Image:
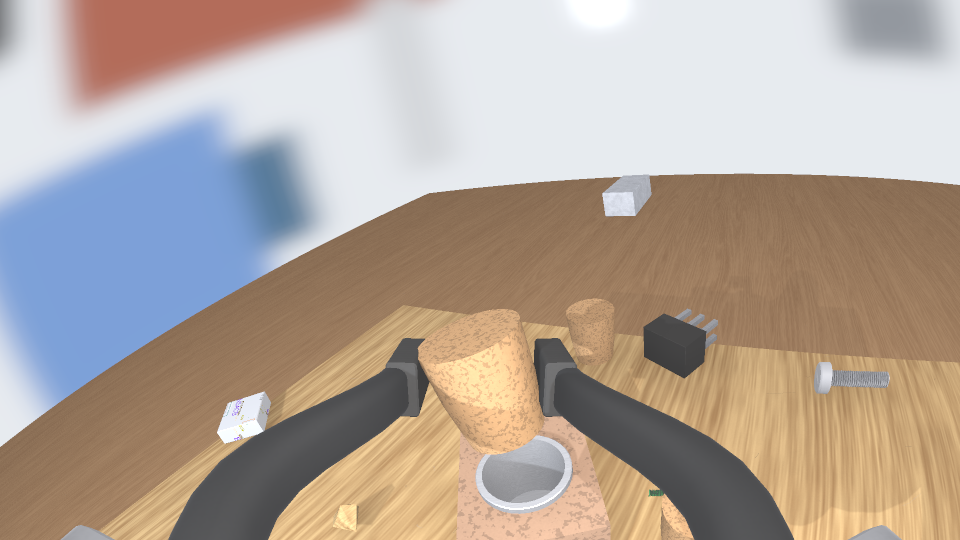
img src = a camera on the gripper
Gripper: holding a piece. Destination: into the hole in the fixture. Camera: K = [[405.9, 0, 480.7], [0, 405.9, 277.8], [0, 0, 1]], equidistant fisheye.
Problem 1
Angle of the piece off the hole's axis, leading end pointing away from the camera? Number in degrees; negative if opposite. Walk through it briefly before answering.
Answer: Leading end at [506, 427]
30 mm back along its center line: [474, 353]
If it were straight, that would be at [486, 357]
The difference has a component of 8.5 px farther from the camera
At about 1.79 px/mm, that's 8.5 / 1.79 = 4.7 mm
Its tail end leans asin(4.7 / 30) = 9° that way, so its leading end points closer to the camera
=> -9
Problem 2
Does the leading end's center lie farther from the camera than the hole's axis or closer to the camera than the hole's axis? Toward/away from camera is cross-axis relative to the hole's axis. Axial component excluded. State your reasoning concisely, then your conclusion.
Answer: Leading end at [506, 427], hole at [522, 469]
Gap along the axis ≈ 26.5 mm
Pushed straight in, it lands at [519, 474]
Its miss has a component of 4.6 px closer to the camera
Scale that way ≈ 1.95 px/mm
Offset = 4.6 / 1.95 = 2.4 mm
=> closer
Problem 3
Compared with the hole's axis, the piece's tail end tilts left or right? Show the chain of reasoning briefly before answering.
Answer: Leading end at [506, 427]
30 mm back along its center line: [474, 353]
If it were straight, that would be at [486, 357]
The difference has a component of 10.4 px left
At about 3.31 px/mm, that's 10.4 / 3.31 = 3.1 mm
Its tail end leans asin(3.1 / 30) = 6° that way, so its leading end points right
=> left
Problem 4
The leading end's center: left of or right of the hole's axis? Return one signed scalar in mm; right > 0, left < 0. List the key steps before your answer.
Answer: Leading end at [506, 427], hole at [522, 469]
Gap along the axis ≈ 26.5 mm
Pushed straight in, it lands at [519, 474]
Its miss has a component of 4.8 px left
Scale that way ≈ 2.64 px/mm
Offset = 4.8 / 2.64 = 1.8 mm
=> -1.8
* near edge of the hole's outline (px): [532, 501]
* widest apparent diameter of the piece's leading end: 79 px
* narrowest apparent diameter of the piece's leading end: 44 px
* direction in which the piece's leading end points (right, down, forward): [0.34, 0.91, 0.23]
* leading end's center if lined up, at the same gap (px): [510, 421]
